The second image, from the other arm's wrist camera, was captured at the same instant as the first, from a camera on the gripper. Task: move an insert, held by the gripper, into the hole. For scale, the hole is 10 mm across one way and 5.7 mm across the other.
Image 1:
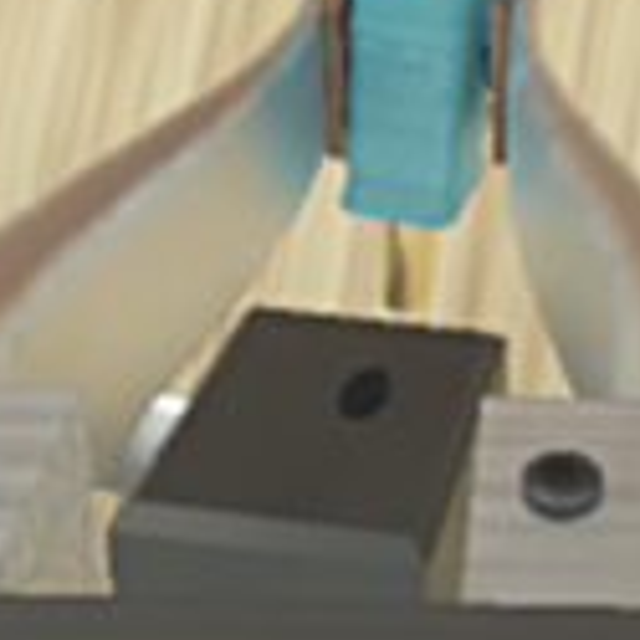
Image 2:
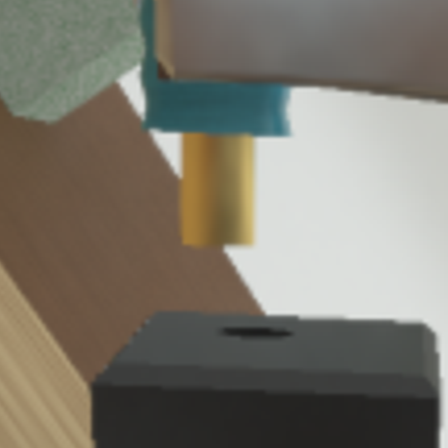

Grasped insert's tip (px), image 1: (406, 291)
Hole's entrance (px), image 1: (365, 392)
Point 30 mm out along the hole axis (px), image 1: (360, 153)
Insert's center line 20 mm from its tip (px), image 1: (418, 132)
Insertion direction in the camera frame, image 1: [-0.04, 0.93, 0.38]
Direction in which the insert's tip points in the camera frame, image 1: [-0.11, 0.92, 0.38]
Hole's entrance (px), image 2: (255, 332)
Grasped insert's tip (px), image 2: (218, 245)
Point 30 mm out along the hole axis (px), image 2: (254, 90)
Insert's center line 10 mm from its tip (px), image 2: (218, 165)
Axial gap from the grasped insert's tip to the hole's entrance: 10.4 mm
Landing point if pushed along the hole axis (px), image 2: (219, 325)
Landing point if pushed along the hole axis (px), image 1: (407, 369)
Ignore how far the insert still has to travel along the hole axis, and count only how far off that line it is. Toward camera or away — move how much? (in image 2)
4.1 mm toward the camera.
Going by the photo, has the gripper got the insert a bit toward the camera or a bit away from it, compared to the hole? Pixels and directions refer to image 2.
A bit away from the camera, 4.1 mm.
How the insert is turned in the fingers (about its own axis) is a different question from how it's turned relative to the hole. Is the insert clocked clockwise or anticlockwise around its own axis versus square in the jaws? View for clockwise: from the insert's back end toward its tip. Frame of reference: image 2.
Clockwise
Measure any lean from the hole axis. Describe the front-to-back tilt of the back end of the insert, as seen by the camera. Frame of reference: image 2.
Leaning away from the camera
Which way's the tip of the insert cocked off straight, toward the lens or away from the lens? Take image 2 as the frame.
Toward
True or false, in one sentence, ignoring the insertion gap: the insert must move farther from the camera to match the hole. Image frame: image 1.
False, it must not move farther from the camera.
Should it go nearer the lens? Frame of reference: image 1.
Yes
